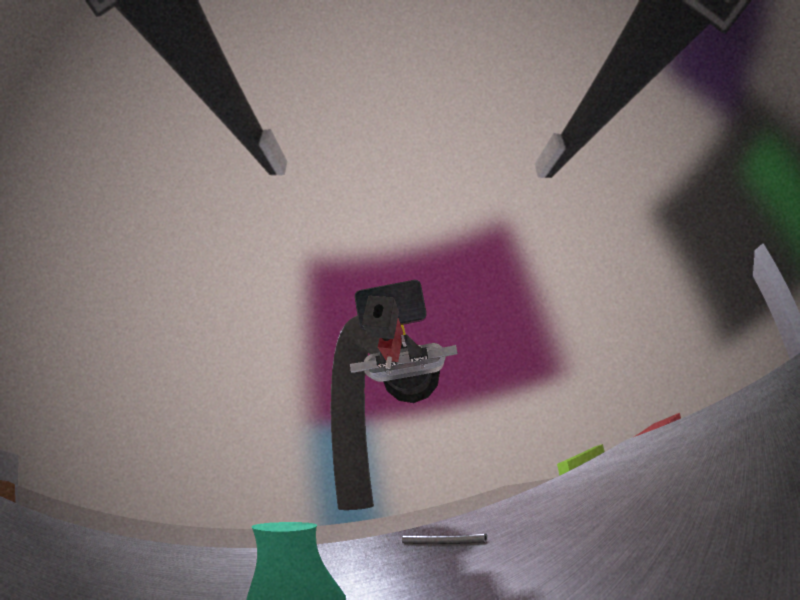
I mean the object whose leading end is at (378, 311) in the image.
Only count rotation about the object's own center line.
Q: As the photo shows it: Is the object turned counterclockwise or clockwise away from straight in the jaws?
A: Clockwise

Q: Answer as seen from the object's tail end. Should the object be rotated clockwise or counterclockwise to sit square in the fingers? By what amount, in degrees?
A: Clockwise, 18°

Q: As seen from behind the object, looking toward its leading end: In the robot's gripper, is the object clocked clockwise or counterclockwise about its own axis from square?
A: Counterclockwise
